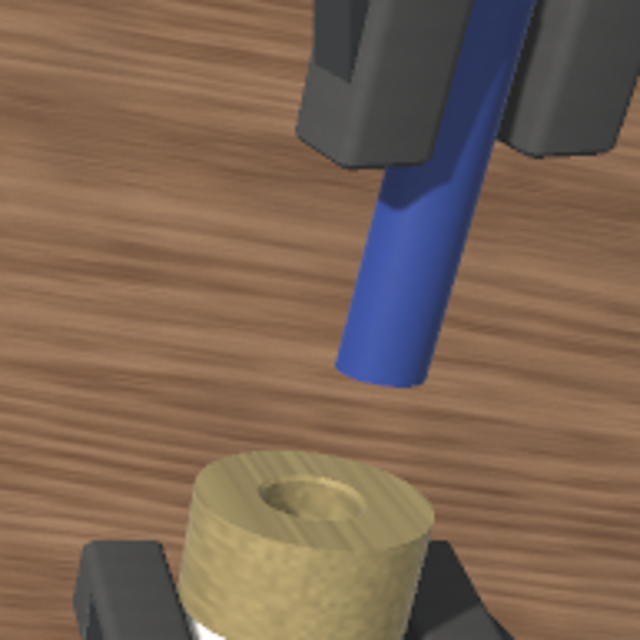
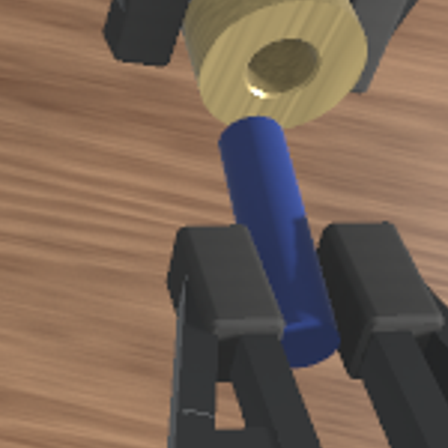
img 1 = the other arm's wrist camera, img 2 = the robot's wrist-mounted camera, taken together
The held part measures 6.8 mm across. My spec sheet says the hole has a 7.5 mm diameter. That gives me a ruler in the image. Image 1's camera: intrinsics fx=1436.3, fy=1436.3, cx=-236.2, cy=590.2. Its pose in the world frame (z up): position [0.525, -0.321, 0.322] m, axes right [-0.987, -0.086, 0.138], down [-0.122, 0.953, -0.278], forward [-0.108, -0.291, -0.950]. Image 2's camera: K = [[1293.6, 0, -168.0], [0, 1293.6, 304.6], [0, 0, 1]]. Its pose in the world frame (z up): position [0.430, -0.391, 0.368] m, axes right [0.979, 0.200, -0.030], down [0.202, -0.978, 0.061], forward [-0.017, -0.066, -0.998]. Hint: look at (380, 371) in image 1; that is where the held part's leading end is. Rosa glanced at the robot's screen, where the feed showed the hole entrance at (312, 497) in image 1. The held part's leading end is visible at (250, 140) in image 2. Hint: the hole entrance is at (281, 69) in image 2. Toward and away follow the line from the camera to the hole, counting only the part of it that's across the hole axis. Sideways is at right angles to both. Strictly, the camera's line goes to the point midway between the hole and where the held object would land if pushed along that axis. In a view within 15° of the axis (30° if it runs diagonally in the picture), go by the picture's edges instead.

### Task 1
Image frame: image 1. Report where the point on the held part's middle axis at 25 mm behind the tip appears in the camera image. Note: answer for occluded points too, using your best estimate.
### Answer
(472, 32)
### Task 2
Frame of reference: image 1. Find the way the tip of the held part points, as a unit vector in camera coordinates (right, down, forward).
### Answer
[-0.05, 0.87, 0.49]
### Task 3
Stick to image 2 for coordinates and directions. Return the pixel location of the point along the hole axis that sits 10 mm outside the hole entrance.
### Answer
(303, 127)
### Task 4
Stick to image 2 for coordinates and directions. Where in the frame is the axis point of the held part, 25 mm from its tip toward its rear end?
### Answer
(294, 314)
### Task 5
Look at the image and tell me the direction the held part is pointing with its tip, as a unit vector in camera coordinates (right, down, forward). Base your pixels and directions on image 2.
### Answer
[0.05, -0.74, 0.67]
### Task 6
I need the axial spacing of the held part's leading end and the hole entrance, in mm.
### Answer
9.5 mm
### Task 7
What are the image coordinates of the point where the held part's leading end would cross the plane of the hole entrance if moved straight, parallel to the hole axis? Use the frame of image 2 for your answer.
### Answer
(232, 84)
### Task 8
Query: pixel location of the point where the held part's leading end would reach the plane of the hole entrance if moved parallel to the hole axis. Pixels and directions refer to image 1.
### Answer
(355, 481)
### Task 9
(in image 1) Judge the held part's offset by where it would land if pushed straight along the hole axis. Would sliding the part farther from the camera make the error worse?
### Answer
Yes
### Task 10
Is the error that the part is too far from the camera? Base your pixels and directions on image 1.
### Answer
Yes
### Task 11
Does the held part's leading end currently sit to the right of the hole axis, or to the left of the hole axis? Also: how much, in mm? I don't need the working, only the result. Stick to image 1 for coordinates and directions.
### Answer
right, 3.0 mm
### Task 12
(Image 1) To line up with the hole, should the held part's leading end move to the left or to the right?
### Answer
left
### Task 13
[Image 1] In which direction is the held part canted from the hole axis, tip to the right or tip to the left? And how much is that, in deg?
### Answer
left, 2°
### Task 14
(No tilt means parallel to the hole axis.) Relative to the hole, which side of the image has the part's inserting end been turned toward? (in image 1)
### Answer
Left
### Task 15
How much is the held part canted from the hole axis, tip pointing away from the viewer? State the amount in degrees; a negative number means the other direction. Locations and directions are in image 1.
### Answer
-2
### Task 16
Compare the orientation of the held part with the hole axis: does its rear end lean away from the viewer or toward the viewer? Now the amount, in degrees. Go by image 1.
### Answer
away, 2°
